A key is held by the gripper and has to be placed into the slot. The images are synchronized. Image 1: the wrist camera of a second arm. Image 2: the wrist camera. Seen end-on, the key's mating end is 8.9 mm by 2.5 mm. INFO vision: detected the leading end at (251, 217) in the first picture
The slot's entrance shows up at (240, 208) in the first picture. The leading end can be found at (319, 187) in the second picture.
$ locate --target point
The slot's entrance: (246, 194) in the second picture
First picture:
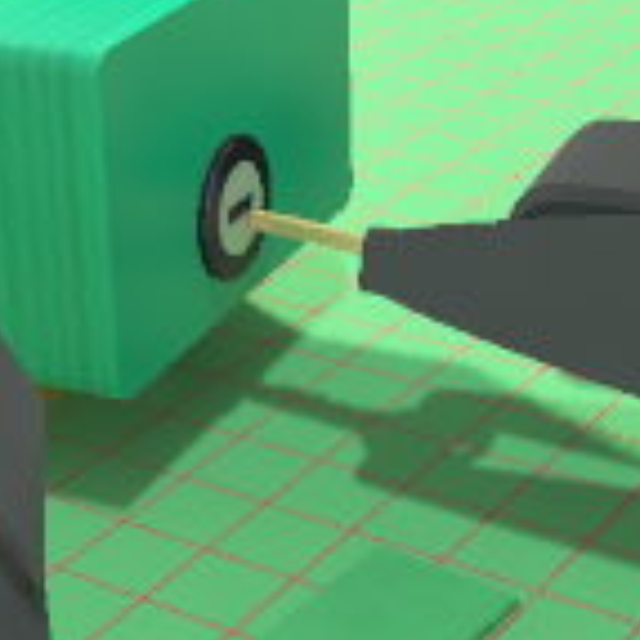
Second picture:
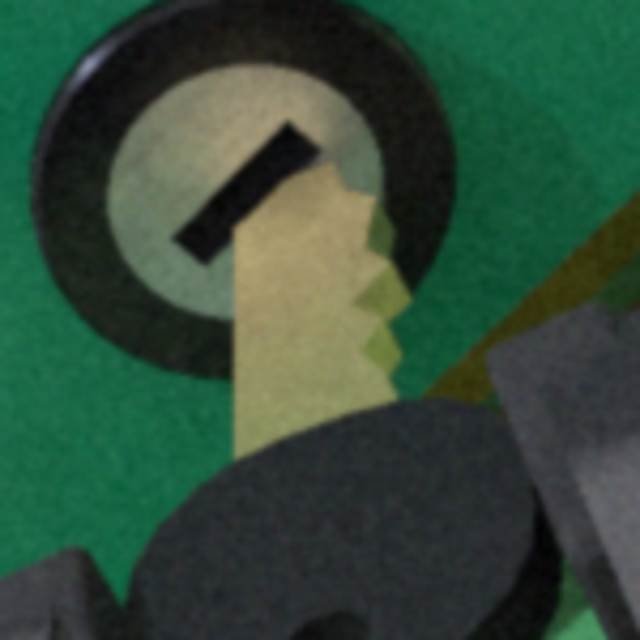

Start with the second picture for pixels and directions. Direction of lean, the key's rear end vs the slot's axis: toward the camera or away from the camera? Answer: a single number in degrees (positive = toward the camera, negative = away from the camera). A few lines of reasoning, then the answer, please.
If it were straight, the key would be seen about 26° from end-on
It's seen about 32° from end-on
Its rear end leans 32 - 26 = 6° away from the camera, so its leading end points toward the camera
=> -6

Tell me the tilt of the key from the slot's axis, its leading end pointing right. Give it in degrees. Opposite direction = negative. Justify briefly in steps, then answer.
Leading end at (319, 187)
30 mm back along its center line: (335, 536)
If it were straight, that would be at (415, 463)
The difference has a component of 98.2 px left
At about 22.39 px/mm, that's 98.2 / 22.39 = 4.4 mm
Its rear end leans asin(4.4 / 30) = 8° that way, so its leading end points right
=> 8

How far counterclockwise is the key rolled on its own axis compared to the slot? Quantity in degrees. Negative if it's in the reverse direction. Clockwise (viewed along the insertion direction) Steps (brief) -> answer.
Across its leading end, its midline runs from (296, 196) to (342, 178)
Matched to the slot, that would run from (301, 203) to (337, 172)
So it's rolled about 21° clockwise
=> -21
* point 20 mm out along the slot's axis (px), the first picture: (358, 226)
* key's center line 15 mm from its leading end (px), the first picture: (331, 236)
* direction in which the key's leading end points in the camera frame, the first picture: [-0.80, -0.17, 0.58]
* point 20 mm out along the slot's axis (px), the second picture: (296, 366)
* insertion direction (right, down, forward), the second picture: [-0.07, -0.48, 0.87]
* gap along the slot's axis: 0.4 mm
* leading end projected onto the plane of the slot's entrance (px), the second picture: (318, 184)
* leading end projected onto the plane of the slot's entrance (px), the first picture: (249, 216)

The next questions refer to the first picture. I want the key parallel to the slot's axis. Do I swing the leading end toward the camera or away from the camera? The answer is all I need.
toward

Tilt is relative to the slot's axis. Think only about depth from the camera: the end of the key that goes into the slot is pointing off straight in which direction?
Away from the camera
